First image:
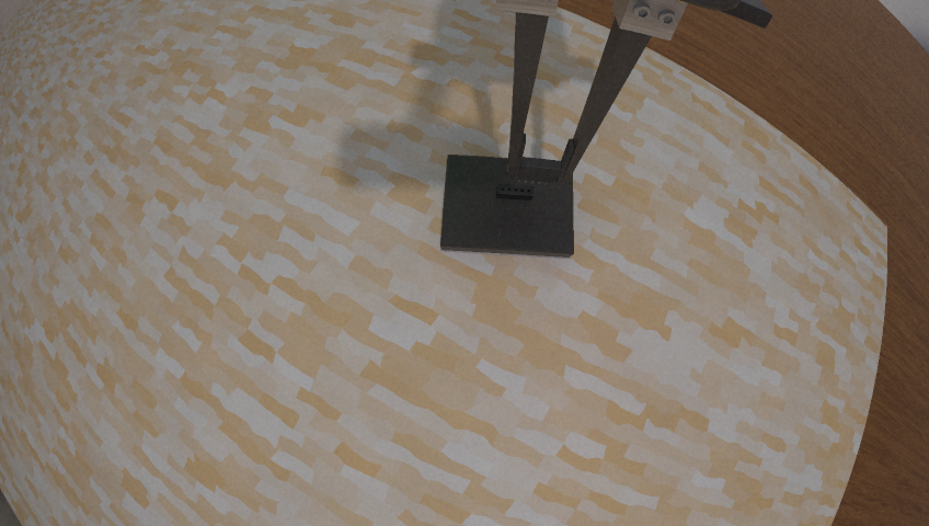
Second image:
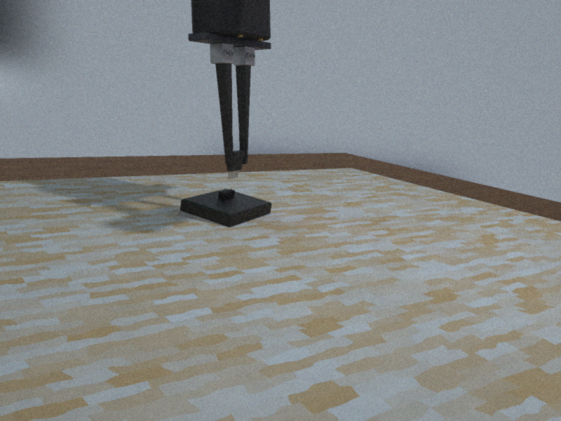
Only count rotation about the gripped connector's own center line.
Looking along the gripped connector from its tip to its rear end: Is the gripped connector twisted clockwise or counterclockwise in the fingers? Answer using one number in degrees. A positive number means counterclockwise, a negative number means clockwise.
0
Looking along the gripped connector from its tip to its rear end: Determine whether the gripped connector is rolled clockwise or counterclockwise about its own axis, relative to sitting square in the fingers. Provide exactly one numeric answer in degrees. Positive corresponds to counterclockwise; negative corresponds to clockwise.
0
